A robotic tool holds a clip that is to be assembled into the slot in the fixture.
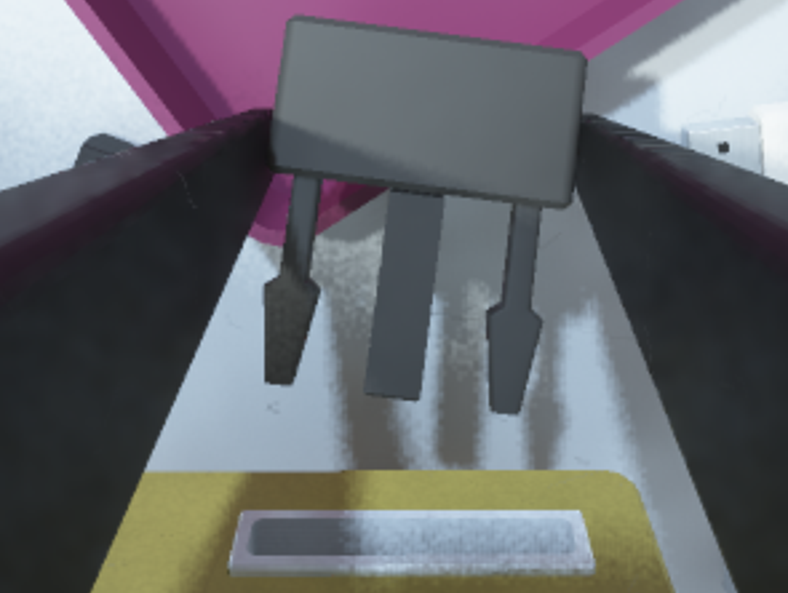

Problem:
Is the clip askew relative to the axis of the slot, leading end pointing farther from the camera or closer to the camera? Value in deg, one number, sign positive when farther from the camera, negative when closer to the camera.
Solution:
-18

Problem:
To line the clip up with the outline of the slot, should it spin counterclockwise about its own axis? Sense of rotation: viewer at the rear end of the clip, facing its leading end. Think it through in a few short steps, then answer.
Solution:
Across its leading end, its midline runs from (265, 378) to (517, 411)
Matched to the slot, that would run from (265, 379) to (517, 409)
So it's rolled about 2° clockwise
So: yes

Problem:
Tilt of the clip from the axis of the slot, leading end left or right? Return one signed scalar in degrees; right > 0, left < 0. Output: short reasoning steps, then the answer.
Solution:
Leading end at (391, 394)
30 mm back along its center line: (421, 160)
If it were straight, that would be at (394, 173)
The difference has a component of 27.3 px right
At about 7.85 px/mm, that's 27.3 / 7.85 = 3.5 mm
Its rear end leans asin(3.5 / 30) = 7° that way, so its leading end points left
So: -7

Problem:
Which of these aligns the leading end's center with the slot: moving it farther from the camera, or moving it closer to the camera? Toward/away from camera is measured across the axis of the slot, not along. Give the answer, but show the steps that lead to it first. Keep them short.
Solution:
Leading end at (391, 394), slot at (412, 536)
Gap along the axis ≈ 8.9 mm
Pushed straight in, it lands at (391, 456)
Its miss has a component of 79.0 px farther from the camera
Scale that way ≈ 5.65 px/mm
Offset = 79.0 / 5.65 = 14.0 mm
So: closer
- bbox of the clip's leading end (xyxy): [263, 374, 519, 416]
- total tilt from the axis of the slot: 19 deg
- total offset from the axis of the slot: 14.2 mm
